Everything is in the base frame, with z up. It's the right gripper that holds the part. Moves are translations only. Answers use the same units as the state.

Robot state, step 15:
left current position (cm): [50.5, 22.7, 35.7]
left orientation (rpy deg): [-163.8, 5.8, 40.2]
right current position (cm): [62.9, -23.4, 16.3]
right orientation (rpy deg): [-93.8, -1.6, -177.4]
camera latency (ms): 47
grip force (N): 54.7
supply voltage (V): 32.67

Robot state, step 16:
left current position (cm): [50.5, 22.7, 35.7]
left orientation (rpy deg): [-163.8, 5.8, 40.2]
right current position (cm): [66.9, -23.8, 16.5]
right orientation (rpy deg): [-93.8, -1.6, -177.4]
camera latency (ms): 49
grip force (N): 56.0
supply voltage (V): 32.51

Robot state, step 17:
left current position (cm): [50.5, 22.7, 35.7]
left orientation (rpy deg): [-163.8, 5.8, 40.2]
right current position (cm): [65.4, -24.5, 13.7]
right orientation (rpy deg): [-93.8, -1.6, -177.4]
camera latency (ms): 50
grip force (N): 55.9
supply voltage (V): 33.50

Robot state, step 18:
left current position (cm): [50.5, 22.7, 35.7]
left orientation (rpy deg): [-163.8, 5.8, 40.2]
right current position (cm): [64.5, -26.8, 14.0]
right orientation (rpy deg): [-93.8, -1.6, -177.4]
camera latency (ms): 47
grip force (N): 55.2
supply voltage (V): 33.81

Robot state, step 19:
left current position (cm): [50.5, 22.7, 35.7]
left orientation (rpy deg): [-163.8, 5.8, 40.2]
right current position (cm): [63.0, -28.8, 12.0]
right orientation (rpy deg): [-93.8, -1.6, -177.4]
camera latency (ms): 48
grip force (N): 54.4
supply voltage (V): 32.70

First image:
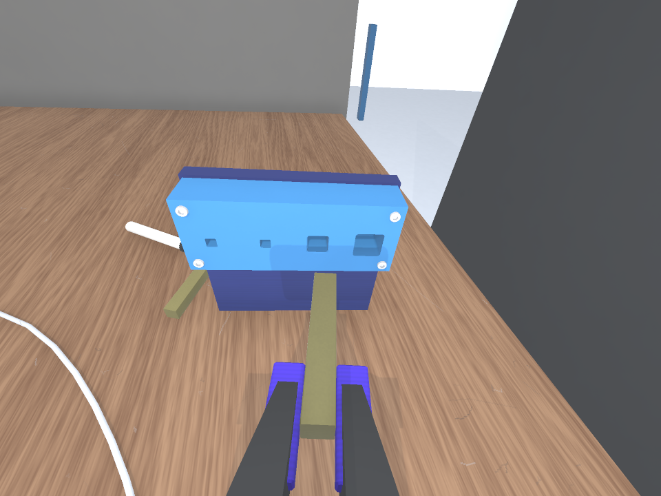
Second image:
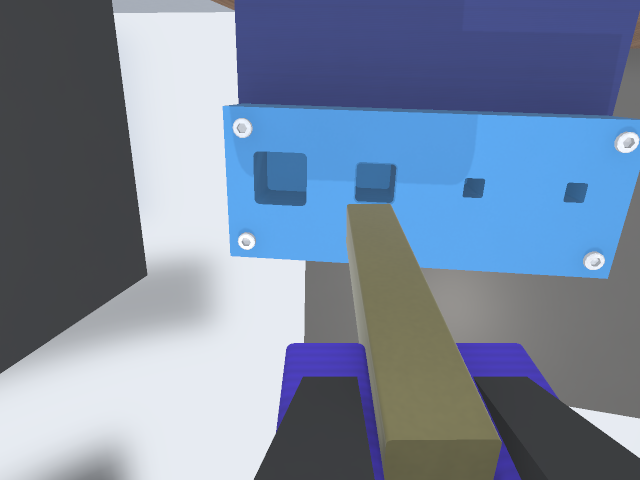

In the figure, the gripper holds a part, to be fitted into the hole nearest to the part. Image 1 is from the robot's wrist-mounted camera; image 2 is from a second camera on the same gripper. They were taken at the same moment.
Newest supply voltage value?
32.70 V
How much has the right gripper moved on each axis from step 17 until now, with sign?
[-2.4, -4.3, -1.7]
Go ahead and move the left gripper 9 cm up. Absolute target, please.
[50.5, 22.7, 44.7]
